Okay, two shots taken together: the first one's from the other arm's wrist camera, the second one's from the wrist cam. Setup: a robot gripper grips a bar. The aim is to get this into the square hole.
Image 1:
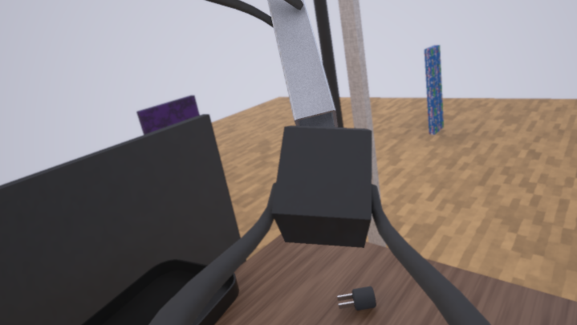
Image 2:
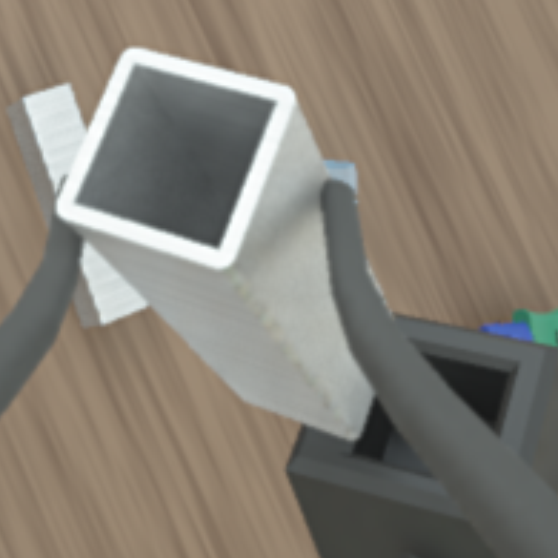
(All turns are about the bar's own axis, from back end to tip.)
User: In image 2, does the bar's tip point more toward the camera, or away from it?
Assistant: away
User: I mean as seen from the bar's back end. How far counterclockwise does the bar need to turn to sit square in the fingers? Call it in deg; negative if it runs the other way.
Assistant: 20
